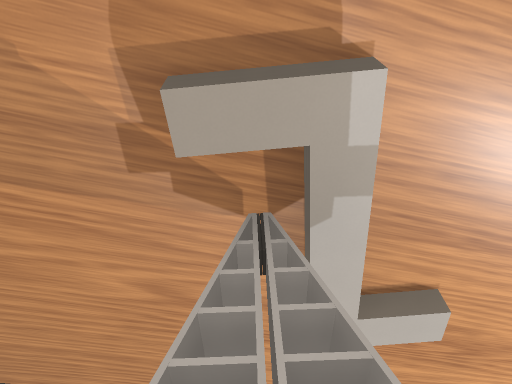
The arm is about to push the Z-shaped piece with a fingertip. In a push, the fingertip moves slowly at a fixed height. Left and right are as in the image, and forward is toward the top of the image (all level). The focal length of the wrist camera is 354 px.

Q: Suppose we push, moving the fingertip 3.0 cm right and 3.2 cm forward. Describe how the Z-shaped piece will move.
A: It slides, and turns clockwise by about 10° (seen from above).

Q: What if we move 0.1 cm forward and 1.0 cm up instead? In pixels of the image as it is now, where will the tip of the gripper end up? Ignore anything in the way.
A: [261, 239]

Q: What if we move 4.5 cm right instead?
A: [371, 223]
